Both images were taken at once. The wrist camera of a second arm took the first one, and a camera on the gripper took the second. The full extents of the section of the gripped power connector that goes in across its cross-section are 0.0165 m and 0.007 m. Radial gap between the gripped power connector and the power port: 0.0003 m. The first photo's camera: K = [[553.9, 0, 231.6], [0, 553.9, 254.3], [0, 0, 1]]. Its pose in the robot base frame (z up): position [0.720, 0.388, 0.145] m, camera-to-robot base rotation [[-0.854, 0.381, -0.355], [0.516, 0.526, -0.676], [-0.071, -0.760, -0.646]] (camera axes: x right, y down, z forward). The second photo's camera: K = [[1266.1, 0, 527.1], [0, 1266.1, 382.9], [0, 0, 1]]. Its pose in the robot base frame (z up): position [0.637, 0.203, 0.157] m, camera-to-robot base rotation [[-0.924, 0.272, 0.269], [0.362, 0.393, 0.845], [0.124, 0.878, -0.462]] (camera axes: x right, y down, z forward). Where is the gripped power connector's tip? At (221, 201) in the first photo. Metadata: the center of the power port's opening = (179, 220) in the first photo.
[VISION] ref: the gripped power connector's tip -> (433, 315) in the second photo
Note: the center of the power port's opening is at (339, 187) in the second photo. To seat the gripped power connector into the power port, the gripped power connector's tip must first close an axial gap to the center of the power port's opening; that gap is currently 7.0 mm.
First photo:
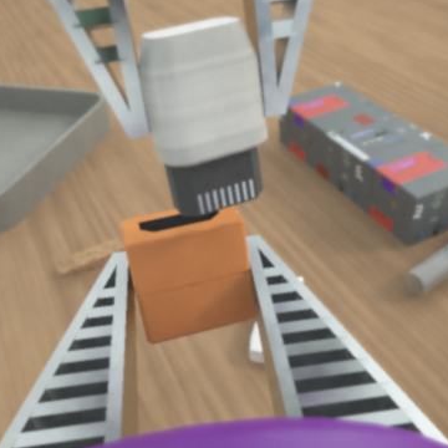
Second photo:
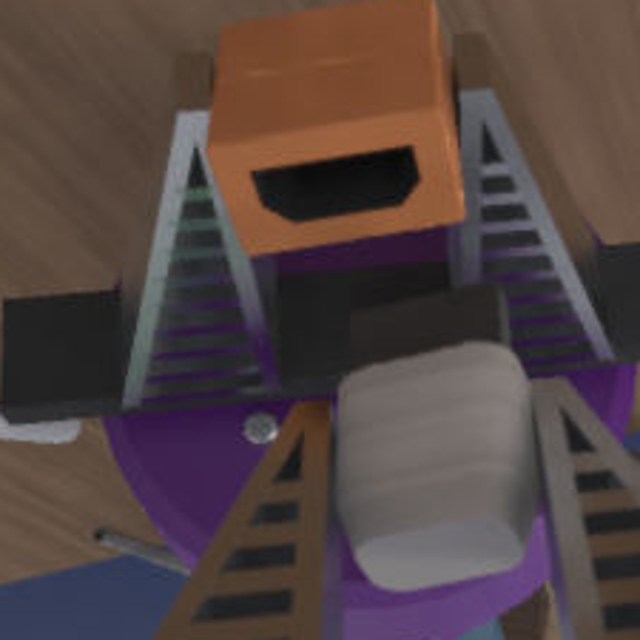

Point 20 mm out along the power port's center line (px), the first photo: (161, 125)
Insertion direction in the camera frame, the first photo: [0.14, 0.90, 0.42]
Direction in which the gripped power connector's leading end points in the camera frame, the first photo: [0.15, 0.86, 0.48]
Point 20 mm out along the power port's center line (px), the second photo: (338, 319)
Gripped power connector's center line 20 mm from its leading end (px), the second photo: (437, 465)
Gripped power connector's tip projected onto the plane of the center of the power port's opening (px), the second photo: (430, 273)
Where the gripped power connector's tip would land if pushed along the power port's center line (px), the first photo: (226, 236)

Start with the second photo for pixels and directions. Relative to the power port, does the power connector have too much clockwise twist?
No.

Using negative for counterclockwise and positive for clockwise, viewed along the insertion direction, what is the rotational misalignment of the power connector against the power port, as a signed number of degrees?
-8.2°

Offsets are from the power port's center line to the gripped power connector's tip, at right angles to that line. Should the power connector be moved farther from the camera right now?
No

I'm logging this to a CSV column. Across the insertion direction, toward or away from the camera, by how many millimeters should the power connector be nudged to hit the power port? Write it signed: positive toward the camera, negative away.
12

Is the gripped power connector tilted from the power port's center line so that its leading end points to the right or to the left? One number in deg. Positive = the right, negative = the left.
1.3

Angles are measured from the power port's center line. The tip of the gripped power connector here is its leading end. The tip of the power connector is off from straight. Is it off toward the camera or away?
toward

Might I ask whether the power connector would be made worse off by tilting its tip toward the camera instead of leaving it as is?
Yes
